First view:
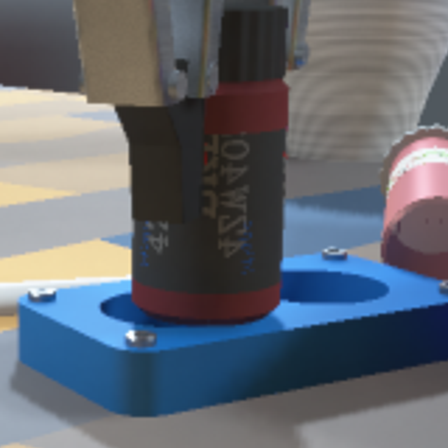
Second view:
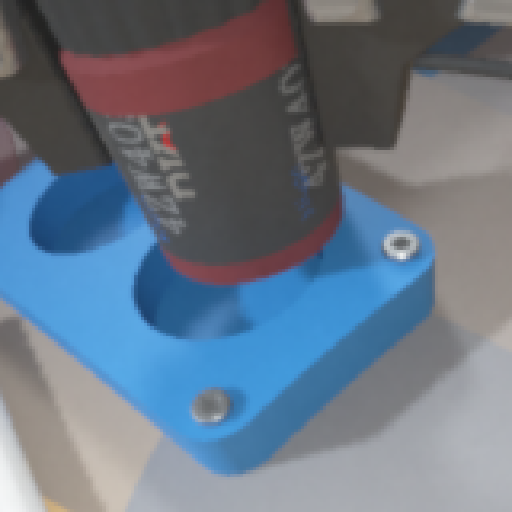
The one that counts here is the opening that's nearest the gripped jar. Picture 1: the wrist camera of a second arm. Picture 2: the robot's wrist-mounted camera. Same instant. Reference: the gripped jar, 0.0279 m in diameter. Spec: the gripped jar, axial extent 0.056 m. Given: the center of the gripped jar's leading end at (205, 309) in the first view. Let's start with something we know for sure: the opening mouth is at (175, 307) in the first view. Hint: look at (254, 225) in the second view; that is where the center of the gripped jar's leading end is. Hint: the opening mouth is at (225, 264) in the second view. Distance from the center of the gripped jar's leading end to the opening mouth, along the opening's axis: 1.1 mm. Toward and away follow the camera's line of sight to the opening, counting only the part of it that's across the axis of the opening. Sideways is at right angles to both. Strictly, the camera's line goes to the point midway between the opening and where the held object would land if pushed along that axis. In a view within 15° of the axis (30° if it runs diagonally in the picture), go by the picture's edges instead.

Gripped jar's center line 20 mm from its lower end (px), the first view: (208, 205)
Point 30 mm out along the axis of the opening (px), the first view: (178, 153)
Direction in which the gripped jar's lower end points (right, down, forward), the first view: [0.00, 0.96, 0.27]
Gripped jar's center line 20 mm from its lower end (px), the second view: (222, 133)
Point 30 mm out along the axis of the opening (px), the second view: (164, 121)
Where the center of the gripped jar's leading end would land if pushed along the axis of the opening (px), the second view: (256, 230)
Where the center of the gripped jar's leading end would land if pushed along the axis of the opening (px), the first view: (205, 315)
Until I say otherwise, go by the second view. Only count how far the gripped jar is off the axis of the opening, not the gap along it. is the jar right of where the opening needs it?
yes
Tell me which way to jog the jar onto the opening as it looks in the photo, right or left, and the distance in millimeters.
Left, 6.1 millimeters
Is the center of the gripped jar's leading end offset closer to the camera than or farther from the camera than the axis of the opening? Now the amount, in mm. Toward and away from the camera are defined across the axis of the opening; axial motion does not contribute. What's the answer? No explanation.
4.9 mm farther
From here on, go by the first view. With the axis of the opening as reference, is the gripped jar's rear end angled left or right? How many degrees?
0 deg
